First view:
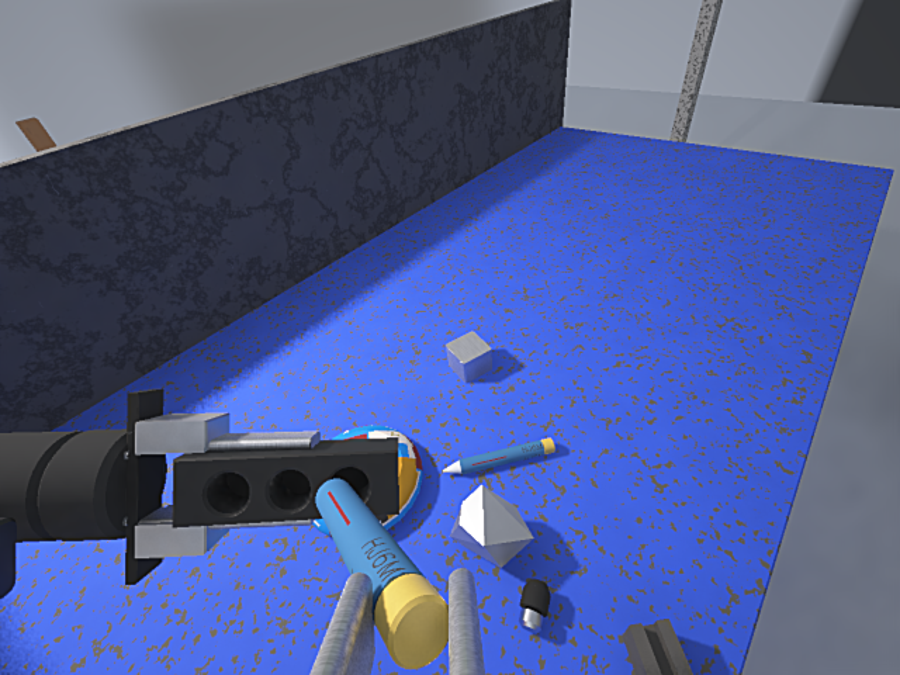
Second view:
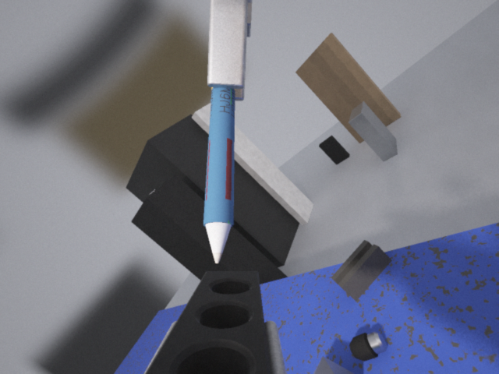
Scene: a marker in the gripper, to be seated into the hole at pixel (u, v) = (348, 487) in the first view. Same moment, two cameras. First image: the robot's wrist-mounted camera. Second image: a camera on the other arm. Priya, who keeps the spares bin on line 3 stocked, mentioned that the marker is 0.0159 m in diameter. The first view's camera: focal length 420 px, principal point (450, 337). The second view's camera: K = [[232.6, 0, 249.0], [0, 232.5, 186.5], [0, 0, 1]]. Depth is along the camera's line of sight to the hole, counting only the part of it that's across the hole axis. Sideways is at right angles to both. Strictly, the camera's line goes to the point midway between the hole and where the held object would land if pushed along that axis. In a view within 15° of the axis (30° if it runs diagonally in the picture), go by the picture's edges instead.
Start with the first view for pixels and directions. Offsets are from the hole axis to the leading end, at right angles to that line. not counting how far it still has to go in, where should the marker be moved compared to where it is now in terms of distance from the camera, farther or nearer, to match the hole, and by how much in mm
farther, 2.0 mm
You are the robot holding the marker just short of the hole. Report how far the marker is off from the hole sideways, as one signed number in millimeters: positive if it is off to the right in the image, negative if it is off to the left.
-10.7 mm
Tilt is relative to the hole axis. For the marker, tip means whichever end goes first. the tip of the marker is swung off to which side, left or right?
left
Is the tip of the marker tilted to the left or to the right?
The tip is tilted to the left.
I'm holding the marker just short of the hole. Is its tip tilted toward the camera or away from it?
Away from the camera.
